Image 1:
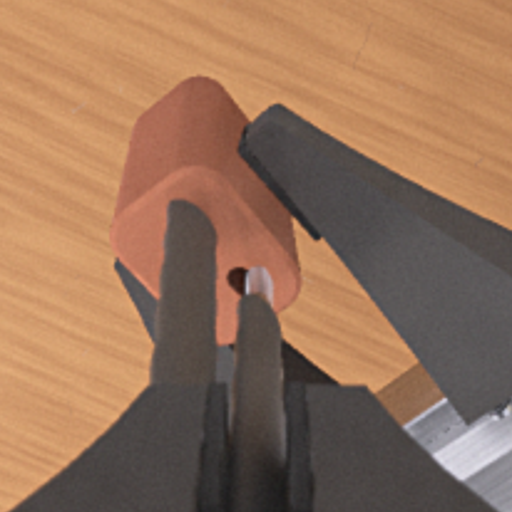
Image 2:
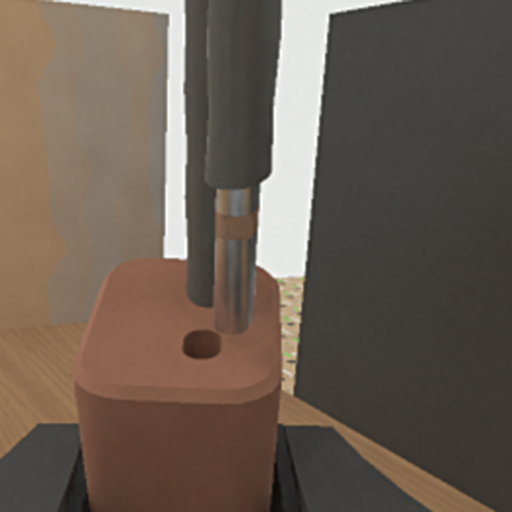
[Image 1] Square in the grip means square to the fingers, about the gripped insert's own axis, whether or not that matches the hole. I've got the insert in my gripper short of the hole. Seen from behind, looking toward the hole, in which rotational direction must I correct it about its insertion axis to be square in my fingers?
Clockwise
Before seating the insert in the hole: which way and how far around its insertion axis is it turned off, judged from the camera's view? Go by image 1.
clockwise 14°
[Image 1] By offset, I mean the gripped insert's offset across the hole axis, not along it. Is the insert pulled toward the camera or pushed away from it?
pulled
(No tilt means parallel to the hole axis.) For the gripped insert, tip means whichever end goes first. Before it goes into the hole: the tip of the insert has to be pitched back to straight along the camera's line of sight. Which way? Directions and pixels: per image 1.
Toward the lens
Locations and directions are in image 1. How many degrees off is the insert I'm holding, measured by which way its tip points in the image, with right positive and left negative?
2°
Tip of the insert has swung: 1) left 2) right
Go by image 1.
2
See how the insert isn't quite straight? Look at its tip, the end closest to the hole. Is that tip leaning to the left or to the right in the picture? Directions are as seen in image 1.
Right
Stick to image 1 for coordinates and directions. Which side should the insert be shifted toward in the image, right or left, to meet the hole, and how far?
Left, 2.6 mm
